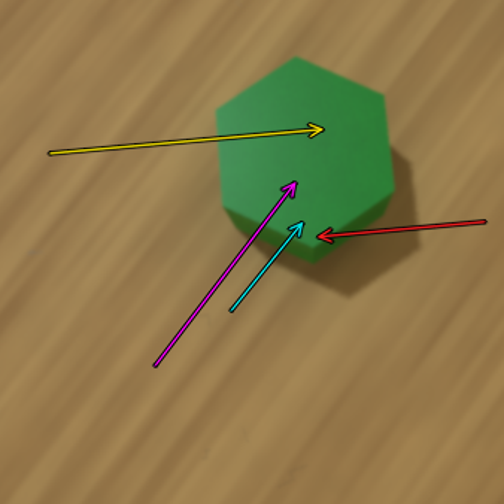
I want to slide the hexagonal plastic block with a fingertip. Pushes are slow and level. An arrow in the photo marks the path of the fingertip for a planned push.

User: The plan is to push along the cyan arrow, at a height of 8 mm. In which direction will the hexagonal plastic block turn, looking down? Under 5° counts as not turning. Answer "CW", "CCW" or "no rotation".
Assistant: CCW
